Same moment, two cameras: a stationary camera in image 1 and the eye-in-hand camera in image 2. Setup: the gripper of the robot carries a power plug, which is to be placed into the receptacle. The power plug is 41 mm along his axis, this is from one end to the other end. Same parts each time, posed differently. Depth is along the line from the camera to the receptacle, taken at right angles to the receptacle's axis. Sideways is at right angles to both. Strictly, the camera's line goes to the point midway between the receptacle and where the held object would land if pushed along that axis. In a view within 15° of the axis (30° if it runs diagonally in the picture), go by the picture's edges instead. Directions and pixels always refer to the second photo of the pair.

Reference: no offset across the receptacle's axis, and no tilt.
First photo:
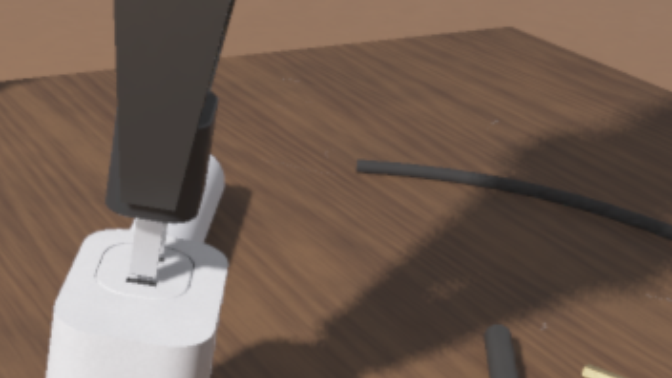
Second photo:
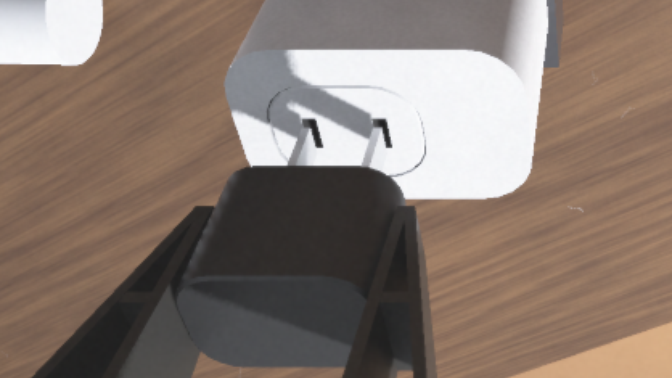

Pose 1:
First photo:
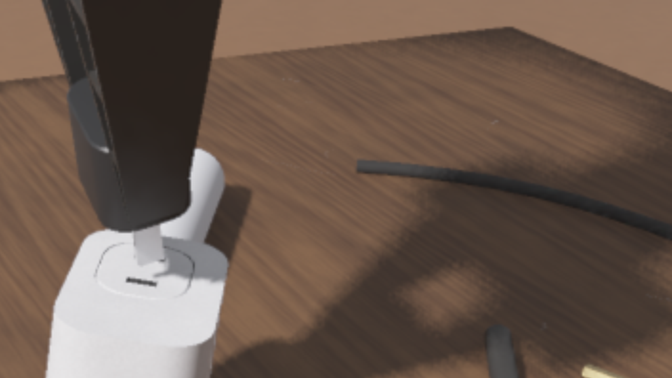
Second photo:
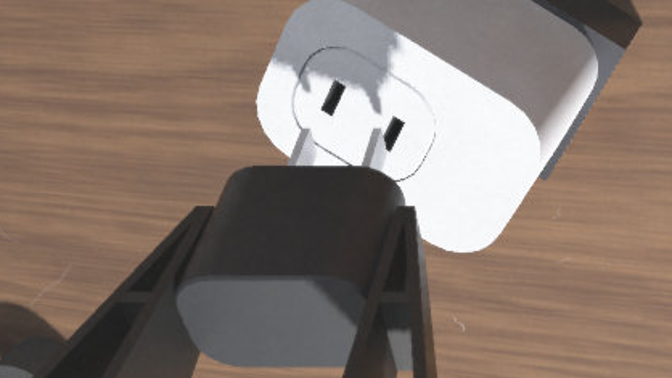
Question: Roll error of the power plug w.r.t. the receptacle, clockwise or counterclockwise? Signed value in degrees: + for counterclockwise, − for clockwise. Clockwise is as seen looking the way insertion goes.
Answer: 28

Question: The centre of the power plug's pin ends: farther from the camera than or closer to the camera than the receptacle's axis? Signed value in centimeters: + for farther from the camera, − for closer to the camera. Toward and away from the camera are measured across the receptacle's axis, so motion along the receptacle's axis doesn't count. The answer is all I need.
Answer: 0.15

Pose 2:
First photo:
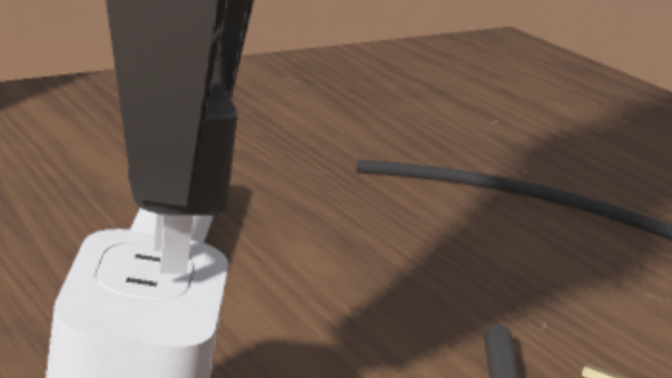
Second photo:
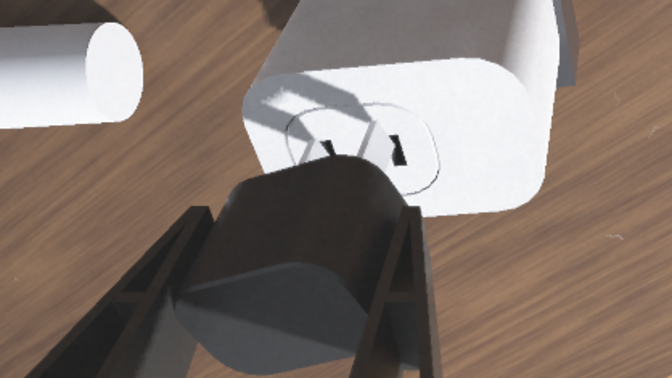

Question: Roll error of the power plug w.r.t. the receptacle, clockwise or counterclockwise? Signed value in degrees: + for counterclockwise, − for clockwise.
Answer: 15

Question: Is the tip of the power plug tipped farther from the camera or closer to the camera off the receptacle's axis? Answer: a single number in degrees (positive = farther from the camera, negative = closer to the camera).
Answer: -3

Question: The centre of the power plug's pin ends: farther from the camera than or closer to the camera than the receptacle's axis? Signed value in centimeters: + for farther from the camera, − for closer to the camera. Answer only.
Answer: -0.48

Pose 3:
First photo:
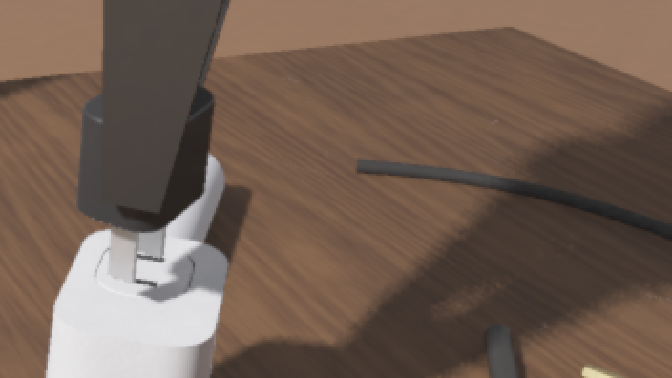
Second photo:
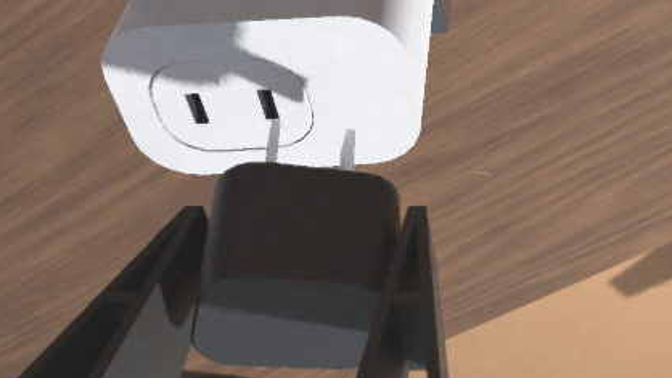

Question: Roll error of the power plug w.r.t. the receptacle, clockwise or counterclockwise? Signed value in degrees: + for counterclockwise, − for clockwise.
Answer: -21

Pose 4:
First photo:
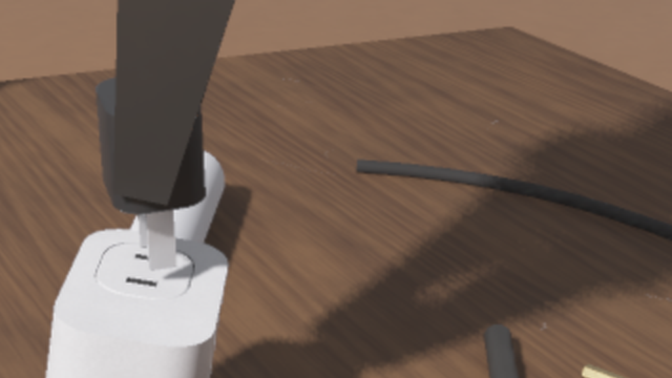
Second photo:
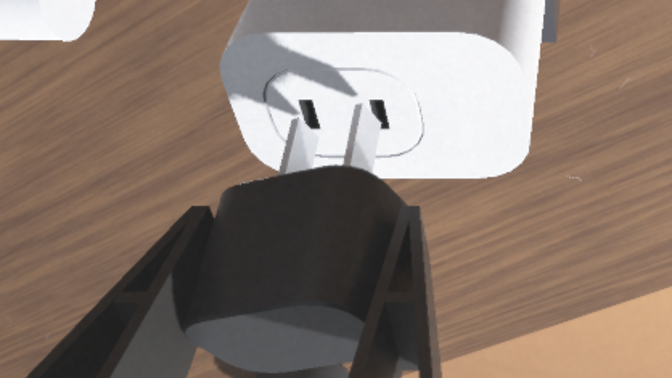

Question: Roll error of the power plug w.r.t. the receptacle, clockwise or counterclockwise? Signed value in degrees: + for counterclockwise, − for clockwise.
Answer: 19

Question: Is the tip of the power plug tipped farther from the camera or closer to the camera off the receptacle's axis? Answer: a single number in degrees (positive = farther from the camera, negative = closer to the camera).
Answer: -10

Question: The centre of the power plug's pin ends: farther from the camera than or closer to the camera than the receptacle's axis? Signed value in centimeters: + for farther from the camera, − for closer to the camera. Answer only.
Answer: -0.22
